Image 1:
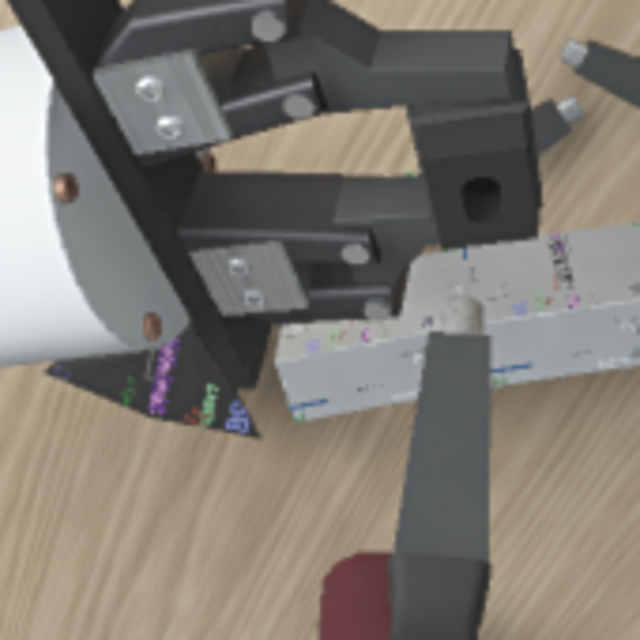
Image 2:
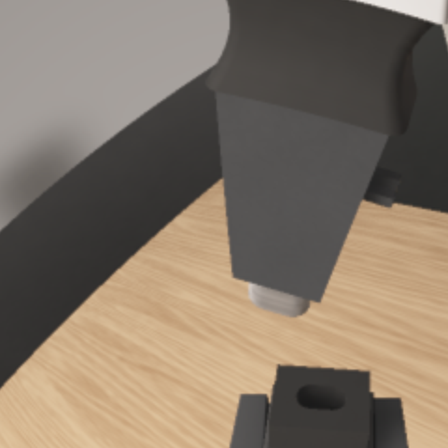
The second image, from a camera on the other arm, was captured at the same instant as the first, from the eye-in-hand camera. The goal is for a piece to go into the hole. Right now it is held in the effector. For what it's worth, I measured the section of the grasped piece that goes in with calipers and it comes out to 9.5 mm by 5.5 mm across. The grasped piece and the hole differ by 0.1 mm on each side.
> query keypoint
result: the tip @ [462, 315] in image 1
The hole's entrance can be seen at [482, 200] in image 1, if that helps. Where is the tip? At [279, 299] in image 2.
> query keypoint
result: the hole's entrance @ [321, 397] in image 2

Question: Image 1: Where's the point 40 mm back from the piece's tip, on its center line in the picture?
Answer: [437, 605]
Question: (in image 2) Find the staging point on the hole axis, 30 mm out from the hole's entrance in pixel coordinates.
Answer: [326, 281]
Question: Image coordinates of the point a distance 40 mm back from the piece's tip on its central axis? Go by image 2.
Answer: [318, 66]
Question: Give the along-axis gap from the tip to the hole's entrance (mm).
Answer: 29 mm
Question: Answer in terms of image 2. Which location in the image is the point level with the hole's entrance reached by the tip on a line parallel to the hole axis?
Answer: [284, 411]
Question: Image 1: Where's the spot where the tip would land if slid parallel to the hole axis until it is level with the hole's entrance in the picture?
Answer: [449, 170]
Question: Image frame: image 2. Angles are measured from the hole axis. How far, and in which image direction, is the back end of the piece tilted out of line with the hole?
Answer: 7° to the right
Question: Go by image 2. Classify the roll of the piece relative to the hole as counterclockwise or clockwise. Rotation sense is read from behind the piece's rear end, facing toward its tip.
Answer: Clockwise
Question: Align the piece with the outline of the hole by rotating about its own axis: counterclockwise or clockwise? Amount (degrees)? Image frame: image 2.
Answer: Counterclockwise, 10°
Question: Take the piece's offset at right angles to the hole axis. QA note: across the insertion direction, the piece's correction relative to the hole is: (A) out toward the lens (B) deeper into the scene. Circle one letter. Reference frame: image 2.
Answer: B
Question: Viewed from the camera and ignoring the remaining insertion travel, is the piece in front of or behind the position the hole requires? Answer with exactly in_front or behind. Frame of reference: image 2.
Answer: in_front
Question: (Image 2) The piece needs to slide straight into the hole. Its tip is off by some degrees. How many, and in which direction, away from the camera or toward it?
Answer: 9 degrees, away from the camera.
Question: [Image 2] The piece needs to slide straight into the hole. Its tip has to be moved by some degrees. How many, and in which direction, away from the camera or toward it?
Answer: 9 degrees, toward the camera.
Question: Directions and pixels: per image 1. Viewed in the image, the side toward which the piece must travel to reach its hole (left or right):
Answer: Right
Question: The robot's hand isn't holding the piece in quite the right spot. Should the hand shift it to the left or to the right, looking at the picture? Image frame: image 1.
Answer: It should shift it to the right.
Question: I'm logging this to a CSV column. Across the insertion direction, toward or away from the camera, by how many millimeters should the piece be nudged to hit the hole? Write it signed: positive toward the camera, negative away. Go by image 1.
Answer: -7
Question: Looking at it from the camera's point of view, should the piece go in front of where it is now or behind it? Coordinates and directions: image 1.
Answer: behind
